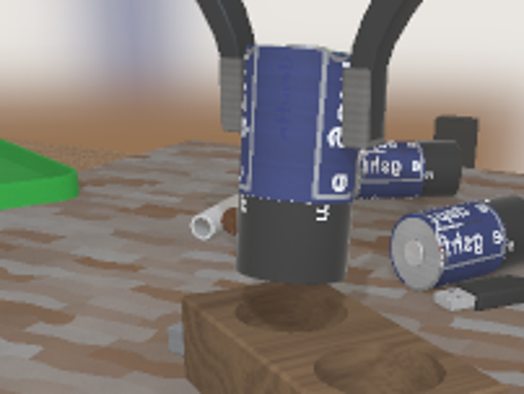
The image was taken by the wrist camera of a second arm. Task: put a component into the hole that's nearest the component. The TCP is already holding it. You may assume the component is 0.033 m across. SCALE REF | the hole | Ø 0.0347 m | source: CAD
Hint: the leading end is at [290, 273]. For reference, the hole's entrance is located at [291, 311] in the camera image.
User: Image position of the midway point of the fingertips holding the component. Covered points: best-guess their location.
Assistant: [300, 137]
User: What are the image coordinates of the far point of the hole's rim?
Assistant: [291, 292]
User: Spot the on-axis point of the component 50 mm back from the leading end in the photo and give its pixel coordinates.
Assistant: [303, 94]
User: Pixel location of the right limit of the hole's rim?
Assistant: [348, 311]
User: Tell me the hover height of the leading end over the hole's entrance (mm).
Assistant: 12.9 mm
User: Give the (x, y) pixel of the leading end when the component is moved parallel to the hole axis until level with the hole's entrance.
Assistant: [290, 314]
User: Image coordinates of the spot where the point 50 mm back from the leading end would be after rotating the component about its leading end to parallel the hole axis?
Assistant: [290, 94]
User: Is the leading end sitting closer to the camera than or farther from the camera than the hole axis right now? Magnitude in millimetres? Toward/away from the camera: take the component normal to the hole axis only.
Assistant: Unclear from this view: probably between 7.0 mm closer and 3.0 mm farther. A closer look or another angle would help.
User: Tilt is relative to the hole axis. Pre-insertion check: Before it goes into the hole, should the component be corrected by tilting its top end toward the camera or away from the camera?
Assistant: Its top end should be tilted 7° toward the camera.
